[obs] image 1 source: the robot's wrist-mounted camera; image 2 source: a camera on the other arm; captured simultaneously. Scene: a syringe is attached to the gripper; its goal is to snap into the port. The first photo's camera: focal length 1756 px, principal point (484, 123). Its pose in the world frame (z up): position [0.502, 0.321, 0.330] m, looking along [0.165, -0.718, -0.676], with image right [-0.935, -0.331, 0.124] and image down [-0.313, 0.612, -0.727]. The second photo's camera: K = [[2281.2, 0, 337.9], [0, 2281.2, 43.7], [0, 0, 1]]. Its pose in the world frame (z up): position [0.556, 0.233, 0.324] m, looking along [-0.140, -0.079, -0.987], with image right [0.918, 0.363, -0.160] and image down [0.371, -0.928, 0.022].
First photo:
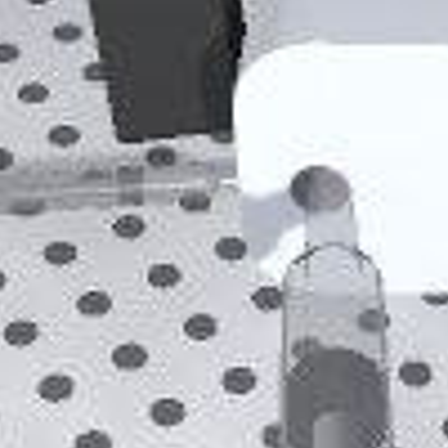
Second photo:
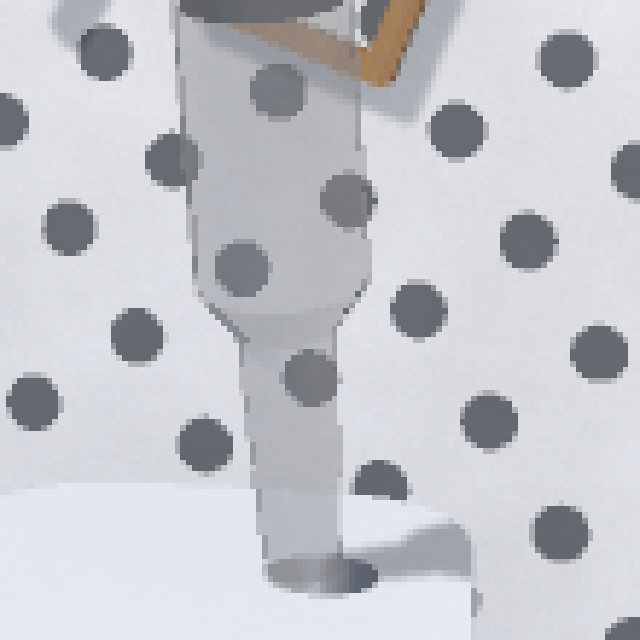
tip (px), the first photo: (330, 193)
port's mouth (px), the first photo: (320, 190)
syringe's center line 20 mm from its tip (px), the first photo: (333, 298)
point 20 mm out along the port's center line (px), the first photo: (305, 317)
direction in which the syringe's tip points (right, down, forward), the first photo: [-0.09, -0.49, 0.87]
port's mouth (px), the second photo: (322, 574)
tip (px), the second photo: (303, 565)
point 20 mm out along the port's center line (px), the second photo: (333, 242)
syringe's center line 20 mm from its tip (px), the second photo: (280, 245)
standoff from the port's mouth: 0.5 mm
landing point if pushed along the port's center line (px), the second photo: (303, 573)
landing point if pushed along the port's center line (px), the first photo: (330, 190)
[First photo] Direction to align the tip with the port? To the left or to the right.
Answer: left
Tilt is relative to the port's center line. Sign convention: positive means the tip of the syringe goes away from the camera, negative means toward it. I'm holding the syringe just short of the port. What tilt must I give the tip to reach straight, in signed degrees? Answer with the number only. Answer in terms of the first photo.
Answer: -9
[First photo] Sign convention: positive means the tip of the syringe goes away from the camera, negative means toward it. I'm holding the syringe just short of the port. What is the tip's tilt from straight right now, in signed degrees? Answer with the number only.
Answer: 9
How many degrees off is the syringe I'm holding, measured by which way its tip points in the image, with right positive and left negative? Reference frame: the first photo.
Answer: -4°
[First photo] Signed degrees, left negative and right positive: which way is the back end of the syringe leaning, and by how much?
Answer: +4°
